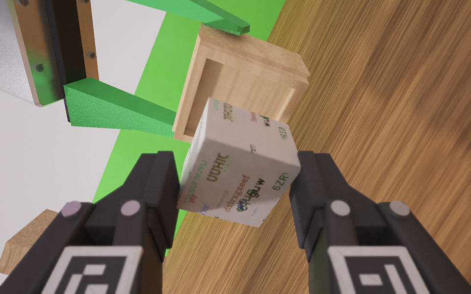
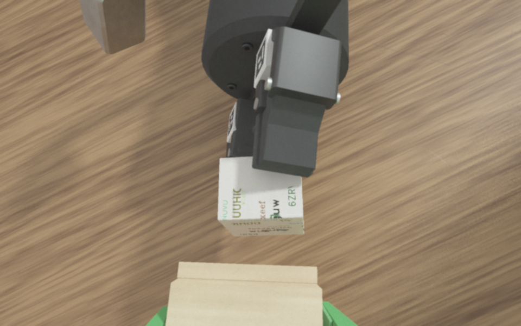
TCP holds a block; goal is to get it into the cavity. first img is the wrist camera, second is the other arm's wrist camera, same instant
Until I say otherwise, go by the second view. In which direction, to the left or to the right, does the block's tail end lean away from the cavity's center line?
left
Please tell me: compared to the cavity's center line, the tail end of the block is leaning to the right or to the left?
left
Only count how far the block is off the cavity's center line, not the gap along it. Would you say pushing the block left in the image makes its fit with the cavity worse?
No
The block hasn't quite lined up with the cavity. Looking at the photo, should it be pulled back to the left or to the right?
It should be pulled back to the left.
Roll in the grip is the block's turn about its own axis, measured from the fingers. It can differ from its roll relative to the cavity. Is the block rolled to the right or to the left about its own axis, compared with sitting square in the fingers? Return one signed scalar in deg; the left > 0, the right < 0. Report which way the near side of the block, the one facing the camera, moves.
22
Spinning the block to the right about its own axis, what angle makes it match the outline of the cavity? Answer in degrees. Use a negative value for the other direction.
2
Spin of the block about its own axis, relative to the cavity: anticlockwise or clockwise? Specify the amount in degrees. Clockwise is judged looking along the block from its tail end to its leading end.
clockwise, 2 degrees
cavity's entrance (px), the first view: (236, 113)
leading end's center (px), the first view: (233, 143)
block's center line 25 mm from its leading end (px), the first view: (235, 187)
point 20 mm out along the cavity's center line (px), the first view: (236, 140)
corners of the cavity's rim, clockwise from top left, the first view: (206, 57), (296, 89), (258, 155), (183, 134)
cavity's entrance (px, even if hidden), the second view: (253, 271)
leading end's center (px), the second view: (264, 227)
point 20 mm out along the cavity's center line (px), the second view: (256, 222)
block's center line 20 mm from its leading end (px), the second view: (264, 182)
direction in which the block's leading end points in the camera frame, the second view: [0.01, 0.93, -0.37]
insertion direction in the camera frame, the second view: [-0.04, 0.93, -0.36]
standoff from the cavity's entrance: 17.8 mm
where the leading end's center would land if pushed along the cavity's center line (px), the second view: (262, 272)
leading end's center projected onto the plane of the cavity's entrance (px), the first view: (233, 119)
